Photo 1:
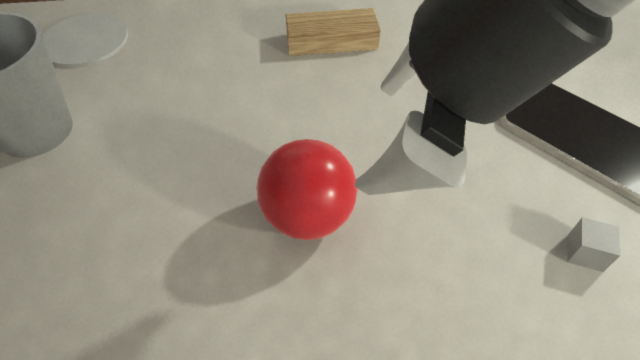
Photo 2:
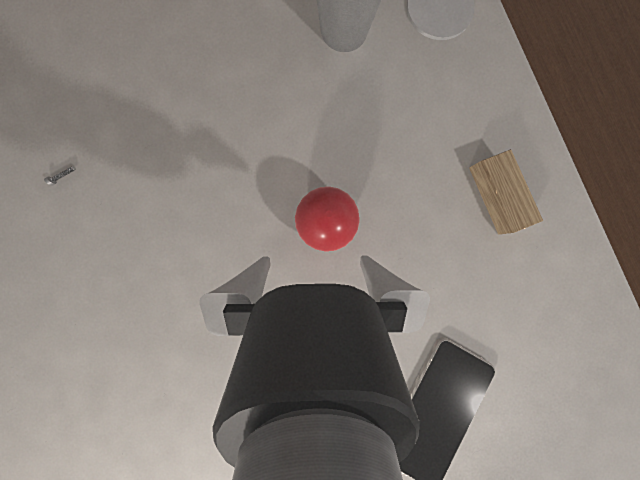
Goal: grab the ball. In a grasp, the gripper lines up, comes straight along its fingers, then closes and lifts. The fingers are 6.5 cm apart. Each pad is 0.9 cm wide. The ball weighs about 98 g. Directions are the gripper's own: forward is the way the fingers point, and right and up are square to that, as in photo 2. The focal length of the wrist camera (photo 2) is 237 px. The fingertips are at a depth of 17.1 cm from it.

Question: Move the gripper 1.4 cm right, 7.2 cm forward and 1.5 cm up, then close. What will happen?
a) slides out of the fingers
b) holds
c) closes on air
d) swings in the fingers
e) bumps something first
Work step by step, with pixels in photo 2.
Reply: Open fingertips: [295, 208] and [362, 208]
Their height above the table: 5.7 cm
Way in: clear.
The fingers overlap it by 1.5 cm from their tips.
They meet a corner or a slope.
That's too steep for friction to hold.
Answer: a
